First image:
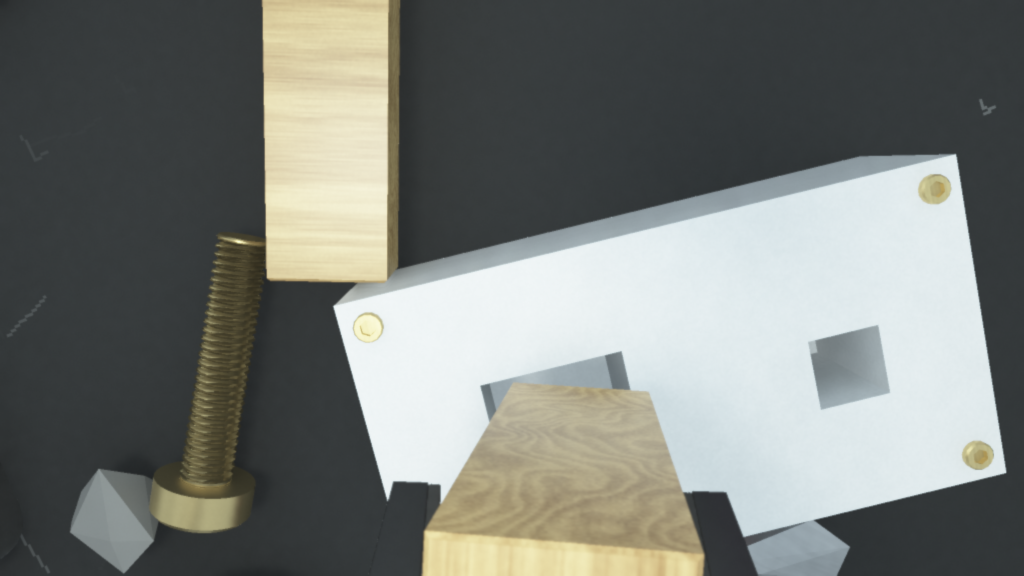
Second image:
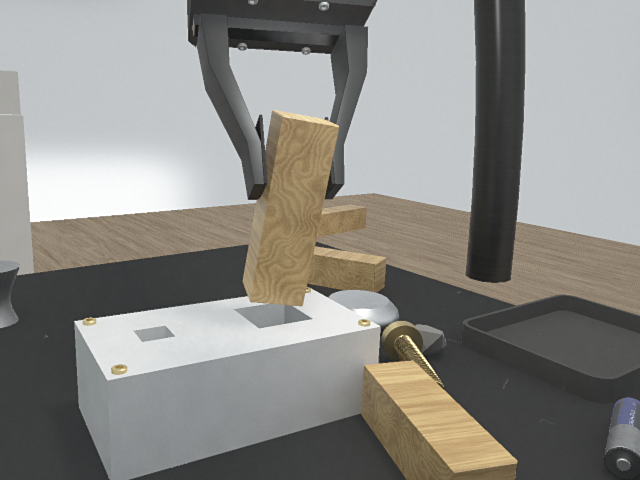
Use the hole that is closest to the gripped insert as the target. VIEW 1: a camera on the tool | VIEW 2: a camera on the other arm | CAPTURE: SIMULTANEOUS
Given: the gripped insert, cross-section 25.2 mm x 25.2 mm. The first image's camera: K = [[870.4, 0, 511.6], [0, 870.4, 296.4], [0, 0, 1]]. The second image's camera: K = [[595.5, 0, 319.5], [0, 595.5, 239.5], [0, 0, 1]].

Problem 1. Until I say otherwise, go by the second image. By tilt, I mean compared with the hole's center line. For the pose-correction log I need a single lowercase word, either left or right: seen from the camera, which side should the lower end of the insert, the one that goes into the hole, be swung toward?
right
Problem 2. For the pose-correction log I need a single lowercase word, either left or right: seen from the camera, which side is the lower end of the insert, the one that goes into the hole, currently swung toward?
left
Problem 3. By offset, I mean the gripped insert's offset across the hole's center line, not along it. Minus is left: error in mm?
-0.8 mm
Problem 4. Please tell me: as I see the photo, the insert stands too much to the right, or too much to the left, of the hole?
Too much to the left
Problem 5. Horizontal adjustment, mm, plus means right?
0.8 mm
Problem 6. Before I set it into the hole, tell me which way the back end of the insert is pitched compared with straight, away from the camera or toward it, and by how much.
Toward the camera by 3°
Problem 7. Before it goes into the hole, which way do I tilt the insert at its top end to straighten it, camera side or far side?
Far side
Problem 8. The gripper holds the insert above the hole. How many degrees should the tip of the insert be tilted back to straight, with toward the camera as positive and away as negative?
+3°
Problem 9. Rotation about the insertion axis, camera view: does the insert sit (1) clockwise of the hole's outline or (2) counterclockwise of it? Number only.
1
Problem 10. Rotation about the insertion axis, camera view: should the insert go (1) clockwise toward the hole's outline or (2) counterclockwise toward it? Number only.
2
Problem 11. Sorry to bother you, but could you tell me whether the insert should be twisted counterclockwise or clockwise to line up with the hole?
Counterclockwise
